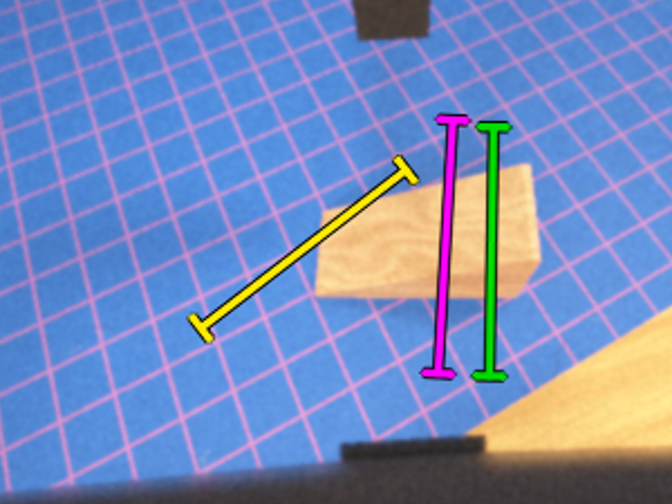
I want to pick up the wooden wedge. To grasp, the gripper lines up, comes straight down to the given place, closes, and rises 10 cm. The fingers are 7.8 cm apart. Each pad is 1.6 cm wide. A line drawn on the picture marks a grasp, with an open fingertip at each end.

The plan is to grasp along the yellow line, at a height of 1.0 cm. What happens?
A finger catches its edge, and pushes it aside.
